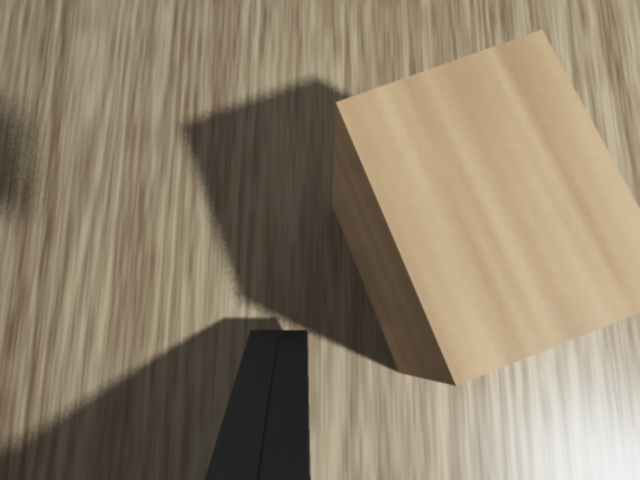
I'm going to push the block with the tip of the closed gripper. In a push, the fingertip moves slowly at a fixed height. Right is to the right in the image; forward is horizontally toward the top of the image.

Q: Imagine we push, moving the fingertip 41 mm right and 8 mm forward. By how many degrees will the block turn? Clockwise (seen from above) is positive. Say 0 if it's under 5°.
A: -33
